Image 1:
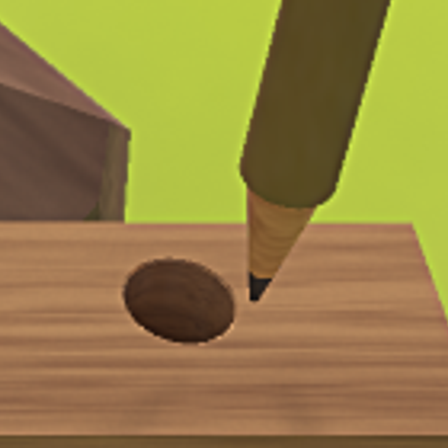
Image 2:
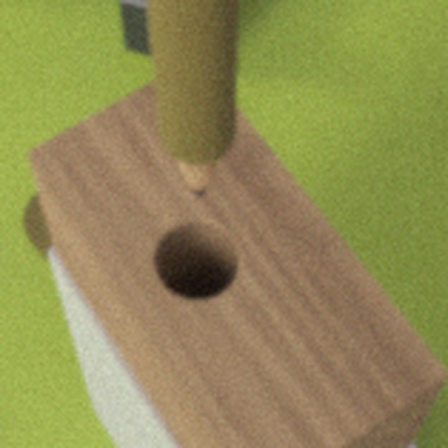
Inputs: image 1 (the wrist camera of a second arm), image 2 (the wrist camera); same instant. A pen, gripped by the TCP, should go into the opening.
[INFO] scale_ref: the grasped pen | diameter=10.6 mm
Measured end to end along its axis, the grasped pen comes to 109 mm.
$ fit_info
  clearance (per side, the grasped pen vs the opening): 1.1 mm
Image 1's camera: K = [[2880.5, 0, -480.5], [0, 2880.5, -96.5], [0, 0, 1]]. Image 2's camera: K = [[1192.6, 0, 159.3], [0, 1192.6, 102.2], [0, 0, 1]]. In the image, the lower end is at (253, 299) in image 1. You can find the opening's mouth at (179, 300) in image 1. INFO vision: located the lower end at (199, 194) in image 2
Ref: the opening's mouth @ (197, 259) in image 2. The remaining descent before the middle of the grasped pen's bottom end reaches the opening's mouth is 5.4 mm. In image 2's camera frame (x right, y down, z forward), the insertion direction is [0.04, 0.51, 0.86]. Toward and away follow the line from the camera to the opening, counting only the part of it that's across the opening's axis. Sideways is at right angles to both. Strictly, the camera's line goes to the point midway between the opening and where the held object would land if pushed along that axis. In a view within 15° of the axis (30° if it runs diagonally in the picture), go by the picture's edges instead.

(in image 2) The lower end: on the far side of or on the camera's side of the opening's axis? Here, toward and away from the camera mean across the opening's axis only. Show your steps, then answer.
Image 2: lower end at (199, 194), opening at (197, 259)
Image 1: lower end at (253, 299), opening at (179, 300)
Let g be the gap along the axis, d the offset away from image 2's camera, and s the offset to the right in image 2
s ≈ 0.5 mm
In image 2 it looks 9.6 mm out along the axis: 0.39 g + 0.92 d = 9.6
In image 1 it looks 2.3 mm out along the axis: 0.71 g - 0.14 d - 0.69 s = 2.3
Solving: g = 5.3 mm, d = 8.2 mm
So: Far side
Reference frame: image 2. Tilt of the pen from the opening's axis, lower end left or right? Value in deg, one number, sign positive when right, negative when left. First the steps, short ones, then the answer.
Lower end at (199, 194)
30 mm back along its center line: (196, 91)
If it were straight, that would be at (197, 92)
The difference has a component of 1.8 px left
At about 7.75 px/mm, that's 1.8 / 7.75 = 0.2 mm
Its tail end leans asin(0.2 / 30) = 0° that way
So: 0
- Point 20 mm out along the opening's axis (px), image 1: (209, 176)
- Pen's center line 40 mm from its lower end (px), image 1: (326, 35)
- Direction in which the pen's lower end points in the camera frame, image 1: [-0.03, 0.78, 0.63]
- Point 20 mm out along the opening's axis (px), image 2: (196, 201)
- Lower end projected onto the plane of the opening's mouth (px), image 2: (200, 210)
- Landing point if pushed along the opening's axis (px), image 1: (245, 331)
